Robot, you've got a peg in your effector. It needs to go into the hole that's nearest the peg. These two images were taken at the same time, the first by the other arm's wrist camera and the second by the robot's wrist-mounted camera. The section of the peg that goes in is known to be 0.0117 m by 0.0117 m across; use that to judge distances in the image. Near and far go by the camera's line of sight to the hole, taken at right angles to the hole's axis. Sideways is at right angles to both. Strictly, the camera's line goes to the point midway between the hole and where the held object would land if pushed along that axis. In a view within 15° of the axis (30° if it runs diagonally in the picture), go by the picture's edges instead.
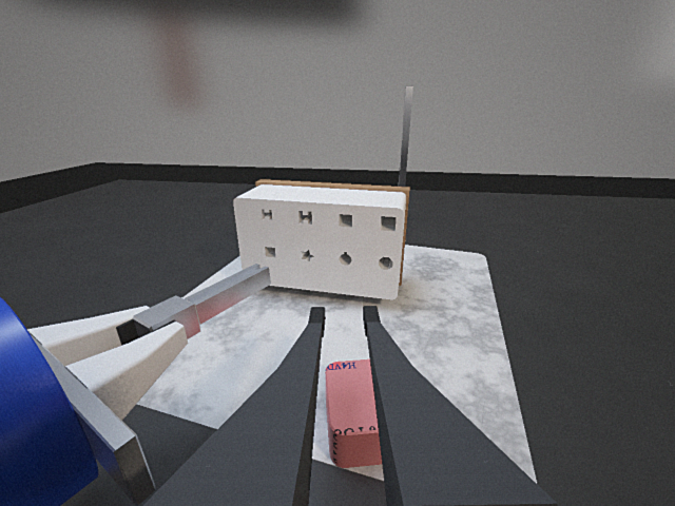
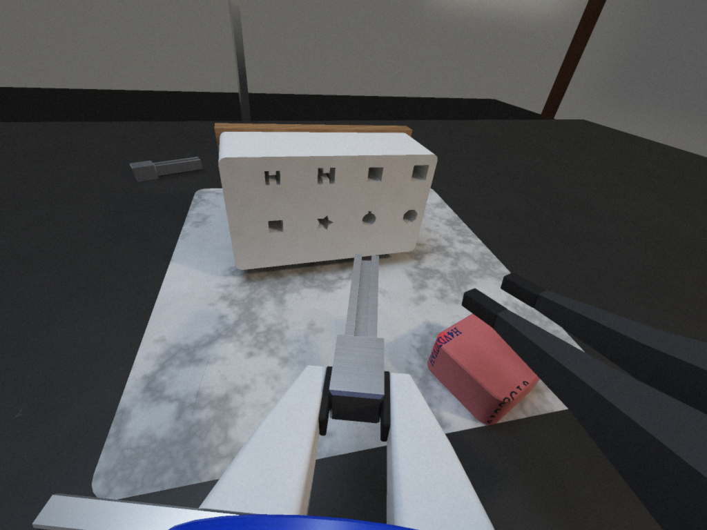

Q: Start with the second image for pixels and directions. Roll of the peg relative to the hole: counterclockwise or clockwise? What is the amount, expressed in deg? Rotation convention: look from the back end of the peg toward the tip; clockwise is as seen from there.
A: counterclockwise, 3 degrees

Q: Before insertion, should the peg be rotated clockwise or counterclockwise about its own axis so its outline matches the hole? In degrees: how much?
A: clockwise, 3 degrees

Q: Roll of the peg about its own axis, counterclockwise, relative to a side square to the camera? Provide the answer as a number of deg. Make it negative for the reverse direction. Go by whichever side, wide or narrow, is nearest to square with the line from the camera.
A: 0
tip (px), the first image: [263, 273]
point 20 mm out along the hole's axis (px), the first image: [297, 225]
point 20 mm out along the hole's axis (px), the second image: [333, 189]

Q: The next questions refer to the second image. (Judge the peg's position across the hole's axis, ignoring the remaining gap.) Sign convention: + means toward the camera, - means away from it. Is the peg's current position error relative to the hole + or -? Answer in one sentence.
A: The error is -.

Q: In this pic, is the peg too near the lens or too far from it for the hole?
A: Too far
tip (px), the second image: [366, 264]
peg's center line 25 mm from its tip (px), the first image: [231, 290]

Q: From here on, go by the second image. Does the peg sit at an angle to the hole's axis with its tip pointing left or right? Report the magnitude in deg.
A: right, 19 degrees
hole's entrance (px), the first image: [305, 217]

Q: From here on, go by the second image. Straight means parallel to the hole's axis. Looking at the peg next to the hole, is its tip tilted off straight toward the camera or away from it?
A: Its tip is tilted off away from the camera.

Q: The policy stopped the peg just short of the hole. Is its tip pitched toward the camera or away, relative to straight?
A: Its tip is pitched away from the camera.
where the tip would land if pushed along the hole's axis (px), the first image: [305, 227]
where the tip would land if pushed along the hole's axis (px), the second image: [325, 188]
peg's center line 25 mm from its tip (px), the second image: [363, 299]

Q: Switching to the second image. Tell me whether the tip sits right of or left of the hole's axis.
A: left

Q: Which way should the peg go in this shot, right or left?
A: It should go right.
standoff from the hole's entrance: 86.4 mm
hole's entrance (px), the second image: [326, 176]
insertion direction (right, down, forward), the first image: [0.21, -0.38, 0.90]

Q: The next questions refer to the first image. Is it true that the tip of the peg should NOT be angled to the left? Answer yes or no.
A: no
